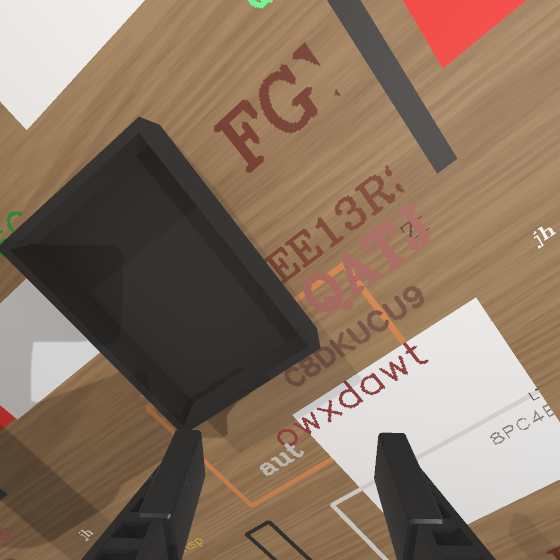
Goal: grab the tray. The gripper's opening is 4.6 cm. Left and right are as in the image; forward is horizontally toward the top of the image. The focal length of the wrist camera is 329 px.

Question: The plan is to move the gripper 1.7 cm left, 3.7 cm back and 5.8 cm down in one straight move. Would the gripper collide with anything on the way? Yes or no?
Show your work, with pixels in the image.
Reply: Path of the gripper's tip: [289, 454] to [251, 418]
Height above the table: 8.6 cm to 2.8 cm
Nothing is in the way.
Answer: No

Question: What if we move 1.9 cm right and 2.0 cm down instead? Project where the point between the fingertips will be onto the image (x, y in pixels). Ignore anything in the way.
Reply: [346, 406]

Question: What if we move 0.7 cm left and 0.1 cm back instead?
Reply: [263, 457]

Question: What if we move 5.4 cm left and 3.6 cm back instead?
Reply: [112, 545]

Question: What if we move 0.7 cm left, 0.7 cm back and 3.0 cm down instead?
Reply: [268, 404]
